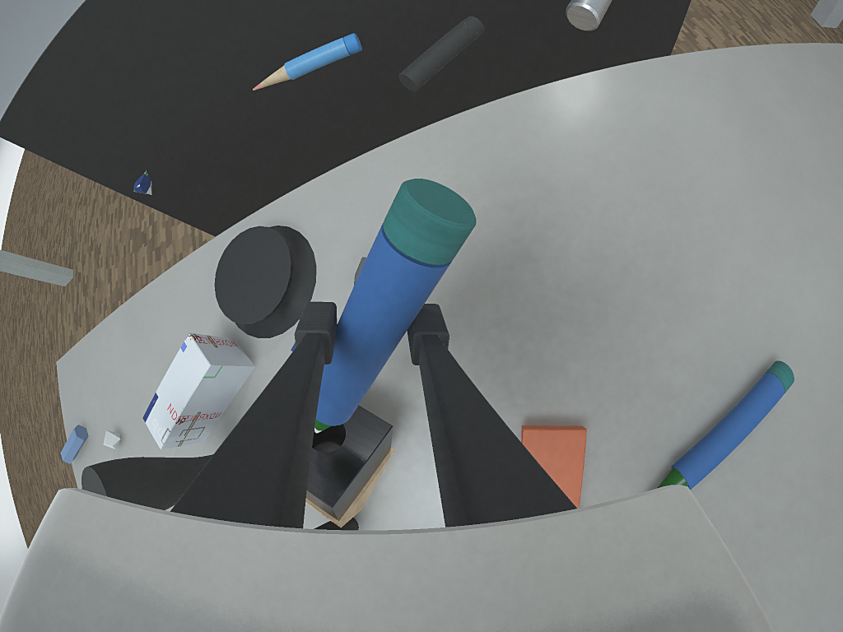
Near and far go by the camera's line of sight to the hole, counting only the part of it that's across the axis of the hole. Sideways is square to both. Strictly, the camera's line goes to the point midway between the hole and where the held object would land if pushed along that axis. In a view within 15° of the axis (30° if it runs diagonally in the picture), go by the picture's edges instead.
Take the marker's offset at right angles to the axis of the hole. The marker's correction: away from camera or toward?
Away from the camera.
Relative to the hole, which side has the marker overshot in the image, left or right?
Left
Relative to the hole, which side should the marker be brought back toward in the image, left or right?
Right
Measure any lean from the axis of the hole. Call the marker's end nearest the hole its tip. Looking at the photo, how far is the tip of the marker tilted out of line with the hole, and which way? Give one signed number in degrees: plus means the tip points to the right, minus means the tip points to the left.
-18°
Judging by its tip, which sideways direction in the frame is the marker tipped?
Left
